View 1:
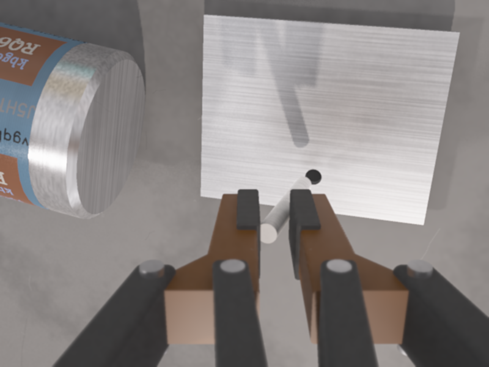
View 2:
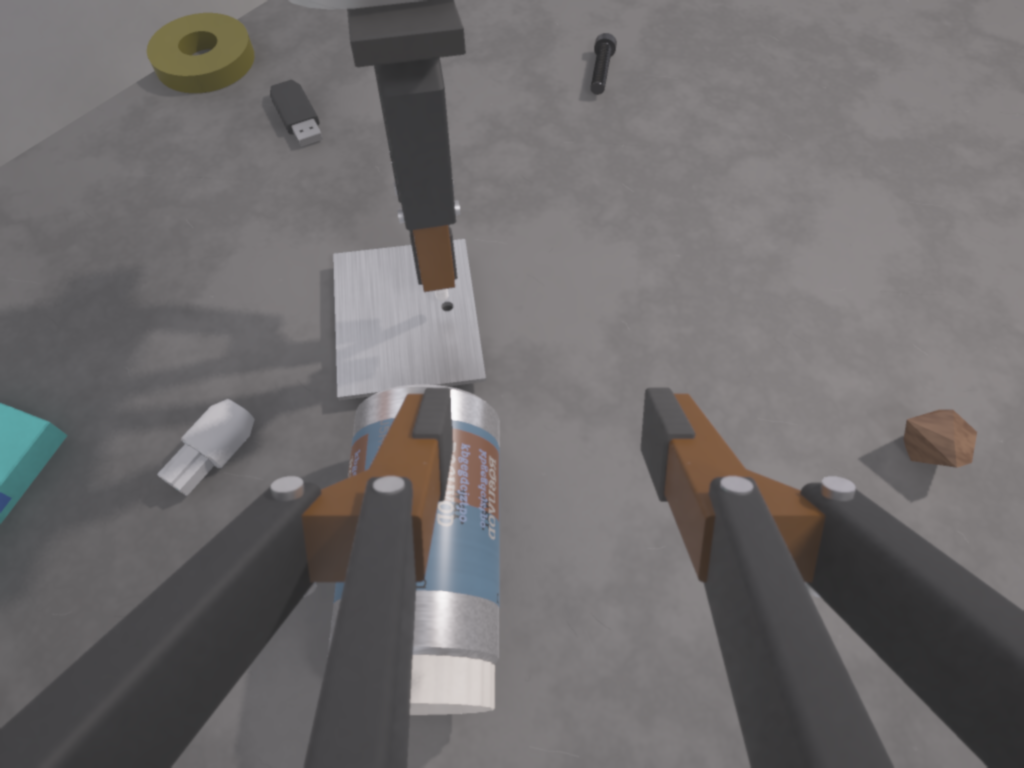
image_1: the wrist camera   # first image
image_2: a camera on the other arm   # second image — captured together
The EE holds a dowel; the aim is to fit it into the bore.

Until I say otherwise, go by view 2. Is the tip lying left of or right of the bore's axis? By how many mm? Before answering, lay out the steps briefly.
Tip at [442, 295], bore at [447, 306]
Gap along the axis ≈ 11.2 mm
Pushed straight in, it lands at [444, 311]
Its miss has a component of 3.6 px left
Scale that way ≈ 2.34 px/mm
Offset = 3.6 / 2.34 = 1.5 mm
Final answer: left, 1.5 mm
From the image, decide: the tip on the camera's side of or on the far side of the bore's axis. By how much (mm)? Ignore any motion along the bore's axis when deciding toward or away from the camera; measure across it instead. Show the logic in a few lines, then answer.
View 2: tip at [442, 295], bore at [447, 306]
View 1: tip at [303, 184], bore at [313, 177]
Let g be the gap along the axis, d the offset away from view 2's camera, and s the offset to the right in view 2
s ≈ -1.5 mm
In view 2 it looks 4.7 mm out along the axis: 0.58 g + 0.81 d = 4.7
In view 1 it looks -2.4 mm across the axis (right is positive): 0.99 d + 0.16 s = -2.4
Solving: g = 11.2 mm, d = -2.2 mm
Final answer: camera's side, 2.2 mm
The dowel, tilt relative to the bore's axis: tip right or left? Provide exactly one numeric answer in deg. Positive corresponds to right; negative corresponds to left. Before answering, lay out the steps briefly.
Tip at [442, 295]
10 mm back along its center line: [439, 283]
If it were straight, that would be at [440, 280]
The difference has a component of 1.1 px left
At about 2.5 px/mm, that's 1.1 / 2.5 = 0.4 mm
Its tail end leans asin(0.4 / 10) = 2° that way, so its tip points right
Final answer: 2
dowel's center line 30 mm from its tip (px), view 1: [275, 221]
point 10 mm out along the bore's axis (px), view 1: [310, 188]
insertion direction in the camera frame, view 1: [0.21, -0.36, 0.91]
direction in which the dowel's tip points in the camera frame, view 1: [0.33, -0.31, 0.89]
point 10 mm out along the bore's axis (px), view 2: [445, 292]
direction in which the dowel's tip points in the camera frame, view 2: [0.02, 0.37, 0.93]
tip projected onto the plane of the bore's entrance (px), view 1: [306, 171]
